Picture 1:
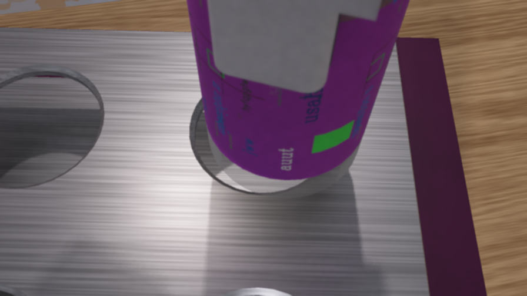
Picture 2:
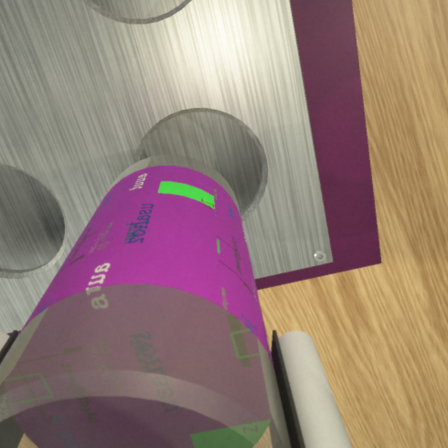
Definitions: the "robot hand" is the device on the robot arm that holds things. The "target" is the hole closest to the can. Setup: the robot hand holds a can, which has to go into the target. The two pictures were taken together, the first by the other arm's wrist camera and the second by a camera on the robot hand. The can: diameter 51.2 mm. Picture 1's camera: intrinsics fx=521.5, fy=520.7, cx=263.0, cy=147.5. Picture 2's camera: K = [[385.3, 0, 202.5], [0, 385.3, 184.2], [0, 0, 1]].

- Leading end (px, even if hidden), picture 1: [283, 132]
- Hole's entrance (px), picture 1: [262, 128]
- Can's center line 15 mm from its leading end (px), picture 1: [285, 107]
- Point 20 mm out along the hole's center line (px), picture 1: [263, 98]
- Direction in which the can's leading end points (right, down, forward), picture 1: [-0.01, 0.50, 0.87]
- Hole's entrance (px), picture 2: [200, 175]
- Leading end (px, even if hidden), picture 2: [172, 217]
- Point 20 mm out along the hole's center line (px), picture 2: [200, 193]
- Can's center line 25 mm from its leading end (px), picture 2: [166, 250]
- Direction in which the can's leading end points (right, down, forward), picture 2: [0.00, -0.35, 0.94]
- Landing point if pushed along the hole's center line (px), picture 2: [175, 198]
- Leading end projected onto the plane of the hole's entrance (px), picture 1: [281, 158]

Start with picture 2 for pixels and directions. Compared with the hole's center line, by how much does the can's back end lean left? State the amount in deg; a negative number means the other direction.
0

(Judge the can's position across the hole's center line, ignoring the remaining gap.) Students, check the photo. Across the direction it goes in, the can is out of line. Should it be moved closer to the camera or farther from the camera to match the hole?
Closer

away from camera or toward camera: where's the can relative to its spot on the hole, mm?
away from camera, 11.4 mm

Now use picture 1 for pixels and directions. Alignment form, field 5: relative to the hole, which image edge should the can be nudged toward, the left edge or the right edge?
Left edge
